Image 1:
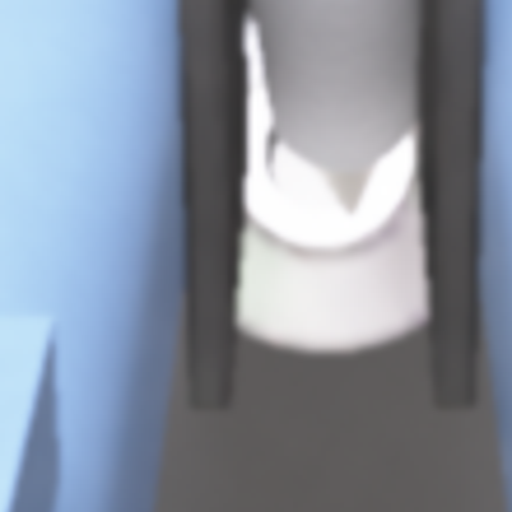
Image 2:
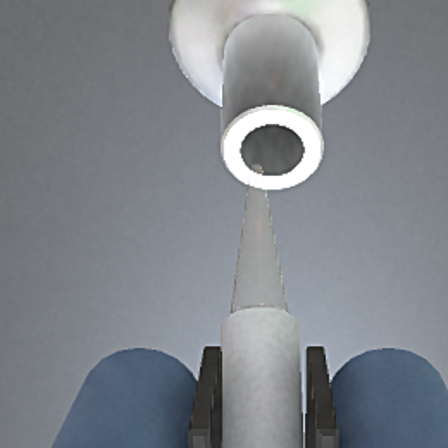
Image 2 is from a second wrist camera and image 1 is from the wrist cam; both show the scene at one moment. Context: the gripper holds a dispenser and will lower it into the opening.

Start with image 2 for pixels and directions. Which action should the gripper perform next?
Swing the dispenser's rear end 15° nearer to the camera, pivoting on its tip. Move the dispenser 2.0 mm to the right and 4.2 mm further from the camera. Then slide it straight in.
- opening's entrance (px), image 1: (321, 151)
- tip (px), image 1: (350, 208)
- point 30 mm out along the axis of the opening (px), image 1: (312, 120)
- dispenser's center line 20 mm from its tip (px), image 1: (343, 107)
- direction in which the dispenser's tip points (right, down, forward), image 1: [0.02, 0.44, 0.90]
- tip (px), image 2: (256, 167)
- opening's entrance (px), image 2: (272, 150)
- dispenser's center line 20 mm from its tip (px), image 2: (259, 315)
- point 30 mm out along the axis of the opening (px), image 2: (275, 323)
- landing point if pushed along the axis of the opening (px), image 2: (255, 123)
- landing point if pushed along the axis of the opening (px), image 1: (350, 212)
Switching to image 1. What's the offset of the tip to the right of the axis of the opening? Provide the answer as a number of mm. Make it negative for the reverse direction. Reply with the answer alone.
+2.0
